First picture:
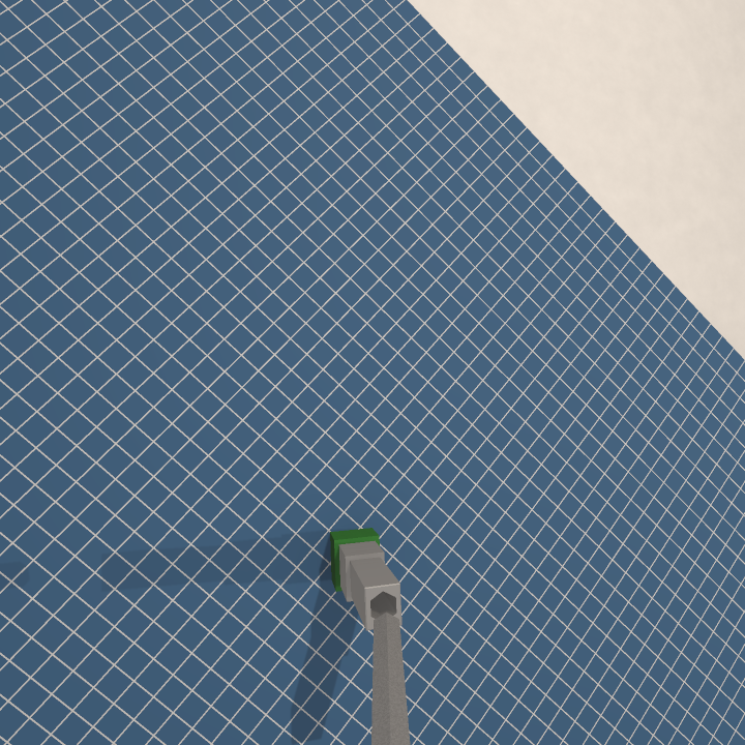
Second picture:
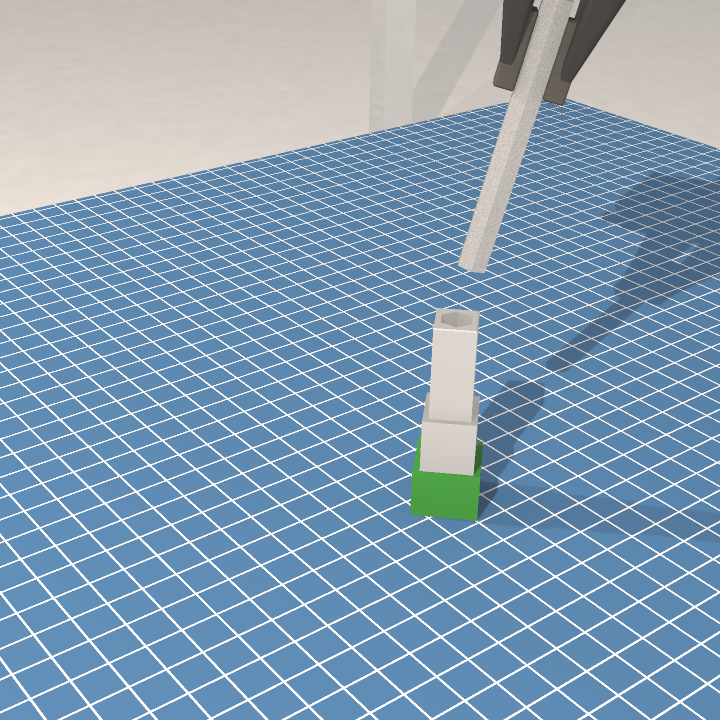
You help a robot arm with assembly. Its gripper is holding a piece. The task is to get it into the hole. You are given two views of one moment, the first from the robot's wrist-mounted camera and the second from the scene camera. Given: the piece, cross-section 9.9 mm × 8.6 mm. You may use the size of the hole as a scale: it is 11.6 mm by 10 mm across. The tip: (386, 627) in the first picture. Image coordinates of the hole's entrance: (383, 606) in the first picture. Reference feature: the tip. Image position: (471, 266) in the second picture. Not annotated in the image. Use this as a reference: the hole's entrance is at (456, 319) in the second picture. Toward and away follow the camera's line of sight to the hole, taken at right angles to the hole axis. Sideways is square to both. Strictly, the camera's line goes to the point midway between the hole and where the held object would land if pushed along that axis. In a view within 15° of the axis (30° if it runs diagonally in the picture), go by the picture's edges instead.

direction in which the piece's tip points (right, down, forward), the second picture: [-0.26, 0.88, 0.40]
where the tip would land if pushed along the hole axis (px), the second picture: (467, 322)
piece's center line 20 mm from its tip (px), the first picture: (388, 666)

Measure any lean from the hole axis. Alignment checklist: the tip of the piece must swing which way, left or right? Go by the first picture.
left

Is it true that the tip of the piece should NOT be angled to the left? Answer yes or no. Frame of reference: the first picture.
no
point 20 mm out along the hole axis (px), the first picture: (397, 631)

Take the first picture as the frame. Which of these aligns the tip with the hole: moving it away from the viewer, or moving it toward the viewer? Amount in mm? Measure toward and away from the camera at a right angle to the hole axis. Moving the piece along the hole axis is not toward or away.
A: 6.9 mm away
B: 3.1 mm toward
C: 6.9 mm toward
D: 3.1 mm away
D

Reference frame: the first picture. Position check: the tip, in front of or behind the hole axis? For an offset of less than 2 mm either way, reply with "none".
in front
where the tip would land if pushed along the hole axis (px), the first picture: (374, 603)
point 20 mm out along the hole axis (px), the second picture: (460, 262)
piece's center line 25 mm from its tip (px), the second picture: (495, 192)
